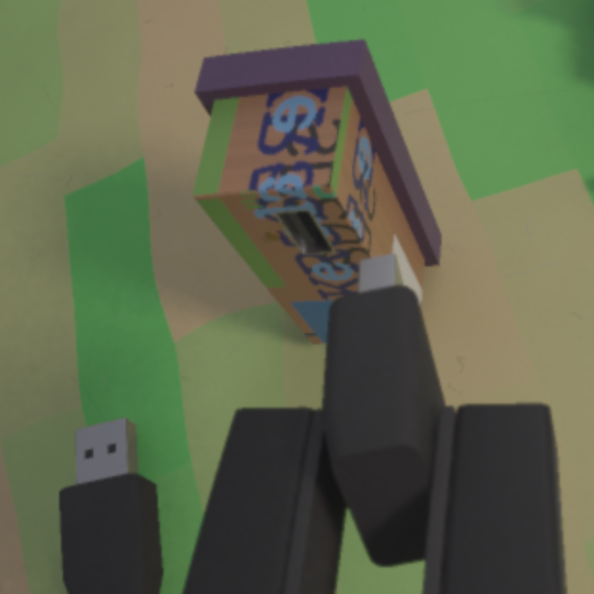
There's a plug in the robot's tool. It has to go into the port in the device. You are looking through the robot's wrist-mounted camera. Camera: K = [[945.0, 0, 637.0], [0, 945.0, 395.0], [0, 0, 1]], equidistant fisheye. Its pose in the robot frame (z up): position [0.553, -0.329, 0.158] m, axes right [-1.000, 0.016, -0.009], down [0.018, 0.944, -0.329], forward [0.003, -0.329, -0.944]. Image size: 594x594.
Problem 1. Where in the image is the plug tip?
(388, 297)

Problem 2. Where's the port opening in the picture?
(306, 232)

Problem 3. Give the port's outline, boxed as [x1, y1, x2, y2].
[276, 210, 333, 253]

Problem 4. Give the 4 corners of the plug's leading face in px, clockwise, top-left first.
(358, 259), (395, 251), (417, 333), (382, 340)

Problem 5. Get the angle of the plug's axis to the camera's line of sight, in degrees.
33°

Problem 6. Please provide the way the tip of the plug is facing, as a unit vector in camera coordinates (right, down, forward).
[-0.21, -0.63, 0.75]

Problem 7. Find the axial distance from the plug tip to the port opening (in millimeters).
17.5 mm

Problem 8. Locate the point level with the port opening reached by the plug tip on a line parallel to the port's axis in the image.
(401, 174)

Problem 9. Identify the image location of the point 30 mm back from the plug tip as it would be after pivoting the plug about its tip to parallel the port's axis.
(370, 545)

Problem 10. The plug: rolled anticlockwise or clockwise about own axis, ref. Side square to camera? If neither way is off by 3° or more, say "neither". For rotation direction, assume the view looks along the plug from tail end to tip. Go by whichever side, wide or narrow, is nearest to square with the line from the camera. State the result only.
Anticlockwise

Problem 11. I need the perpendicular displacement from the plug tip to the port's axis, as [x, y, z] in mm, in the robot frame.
[17.7, 0.0, -13.7]

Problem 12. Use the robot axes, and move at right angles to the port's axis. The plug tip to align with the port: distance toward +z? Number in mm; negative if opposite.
-13.7

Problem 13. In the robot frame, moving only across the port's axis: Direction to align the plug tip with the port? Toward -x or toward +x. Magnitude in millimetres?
+x, 17.7 mm

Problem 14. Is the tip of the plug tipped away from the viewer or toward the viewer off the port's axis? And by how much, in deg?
Away, 33°

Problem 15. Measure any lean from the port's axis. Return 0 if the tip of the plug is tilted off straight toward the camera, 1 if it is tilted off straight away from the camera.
1

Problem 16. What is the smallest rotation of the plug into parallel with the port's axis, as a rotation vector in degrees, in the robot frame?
[-30, 0, -12]

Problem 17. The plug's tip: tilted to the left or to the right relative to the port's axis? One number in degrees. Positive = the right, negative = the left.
-1

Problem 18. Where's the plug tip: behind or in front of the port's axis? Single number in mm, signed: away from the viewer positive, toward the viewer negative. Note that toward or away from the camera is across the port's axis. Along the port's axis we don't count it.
-18.9

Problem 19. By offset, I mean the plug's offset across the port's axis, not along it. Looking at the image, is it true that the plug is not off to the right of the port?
No

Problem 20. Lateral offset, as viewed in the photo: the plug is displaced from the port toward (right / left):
Right
